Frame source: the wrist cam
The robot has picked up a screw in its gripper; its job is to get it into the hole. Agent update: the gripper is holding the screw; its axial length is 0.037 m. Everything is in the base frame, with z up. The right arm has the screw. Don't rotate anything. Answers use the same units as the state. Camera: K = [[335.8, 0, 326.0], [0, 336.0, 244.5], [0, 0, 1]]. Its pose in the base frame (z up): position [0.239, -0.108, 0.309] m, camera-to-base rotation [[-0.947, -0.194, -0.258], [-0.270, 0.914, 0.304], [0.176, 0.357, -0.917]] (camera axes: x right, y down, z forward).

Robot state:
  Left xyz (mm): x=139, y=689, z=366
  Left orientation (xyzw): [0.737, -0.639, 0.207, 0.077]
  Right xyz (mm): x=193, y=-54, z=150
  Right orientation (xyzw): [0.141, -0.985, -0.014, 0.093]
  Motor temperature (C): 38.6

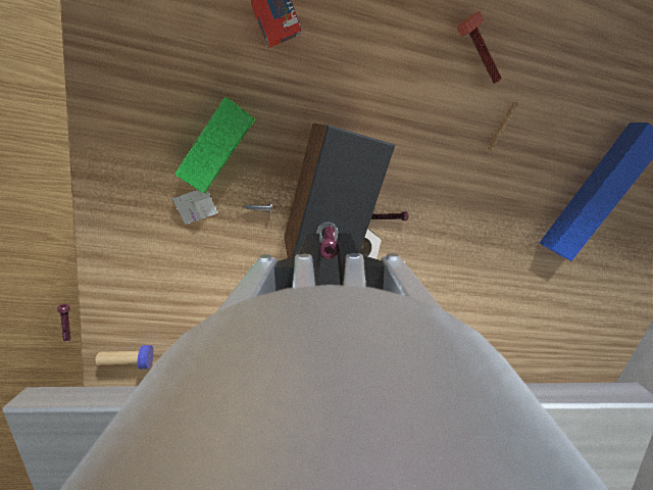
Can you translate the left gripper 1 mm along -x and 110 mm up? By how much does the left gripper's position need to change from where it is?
x=-1, y=0, z=110
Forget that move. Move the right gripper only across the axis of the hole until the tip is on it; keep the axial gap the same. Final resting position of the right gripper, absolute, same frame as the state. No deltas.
x=194, y=-51, z=150
